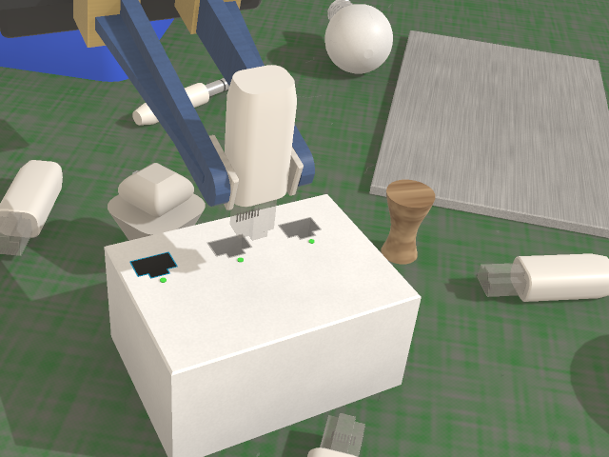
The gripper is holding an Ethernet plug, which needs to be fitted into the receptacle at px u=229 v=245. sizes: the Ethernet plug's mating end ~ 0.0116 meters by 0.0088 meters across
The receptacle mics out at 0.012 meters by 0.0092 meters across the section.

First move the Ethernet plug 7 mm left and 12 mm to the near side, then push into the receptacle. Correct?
No. That move goes the wrong way. Swing the Ethernet plug's back end 6° to the far side, pivoting on its lower end. Shift the Ethernet plug 7 mm left and 12 mm to the far side. Then guide it straight in.
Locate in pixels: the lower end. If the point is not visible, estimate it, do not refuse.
(251, 227)
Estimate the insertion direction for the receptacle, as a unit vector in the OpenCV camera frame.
[-0.09, 0.80, 0.60]
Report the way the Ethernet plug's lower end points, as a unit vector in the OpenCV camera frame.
[-0.10, 0.72, 0.68]
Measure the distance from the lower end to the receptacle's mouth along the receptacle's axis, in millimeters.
17
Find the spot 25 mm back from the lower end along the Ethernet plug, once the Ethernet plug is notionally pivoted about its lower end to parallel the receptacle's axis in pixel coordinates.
(256, 156)
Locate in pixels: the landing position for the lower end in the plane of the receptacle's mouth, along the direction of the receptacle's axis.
(249, 270)
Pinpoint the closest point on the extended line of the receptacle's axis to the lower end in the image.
(231, 202)
